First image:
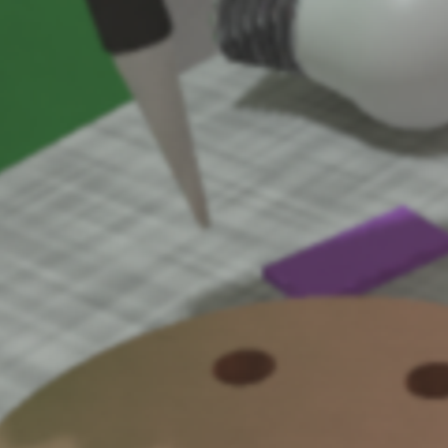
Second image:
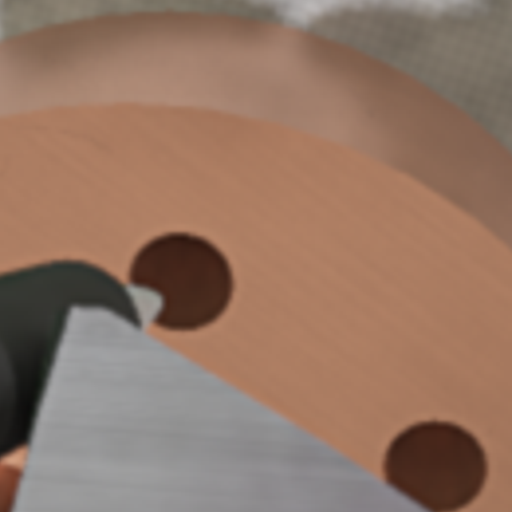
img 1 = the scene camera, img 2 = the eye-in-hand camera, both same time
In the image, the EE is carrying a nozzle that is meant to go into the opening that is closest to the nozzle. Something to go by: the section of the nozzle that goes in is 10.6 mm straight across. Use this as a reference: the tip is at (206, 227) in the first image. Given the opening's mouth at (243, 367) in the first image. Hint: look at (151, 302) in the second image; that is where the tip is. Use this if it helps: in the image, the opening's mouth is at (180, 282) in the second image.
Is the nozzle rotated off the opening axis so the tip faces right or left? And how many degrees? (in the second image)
10 degrees right
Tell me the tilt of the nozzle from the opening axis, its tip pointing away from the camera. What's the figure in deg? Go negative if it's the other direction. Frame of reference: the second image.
+15
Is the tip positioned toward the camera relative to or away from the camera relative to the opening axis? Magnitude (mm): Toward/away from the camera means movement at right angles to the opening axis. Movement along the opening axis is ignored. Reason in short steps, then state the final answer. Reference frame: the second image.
The second image: tip at (151, 302), opening at (180, 282)
The first image: tip at (206, 227), opening at (243, 367)
Let g be the gap along the axis, d the offset away from the second image's camera, and s the offset to the right in the second image
s ≈ -2.5 mm
In the second image it looks 2.7 mm out along the axis: 0.37 g + 0.93 d + 0.01 s = 2.7
In the first image it looks 25.5 mm out along the axis: 0.83 g - 0.55 d + 0.01 s = 25.5
Solving: g = 25.9 mm, d = -7.4 mm
=> 7.4 mm toward
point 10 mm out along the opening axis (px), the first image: (236, 321)
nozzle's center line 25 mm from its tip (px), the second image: (93, 324)
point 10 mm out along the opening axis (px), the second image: (171, 315)
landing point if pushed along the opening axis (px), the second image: (176, 217)
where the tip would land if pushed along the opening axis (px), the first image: (226, 347)
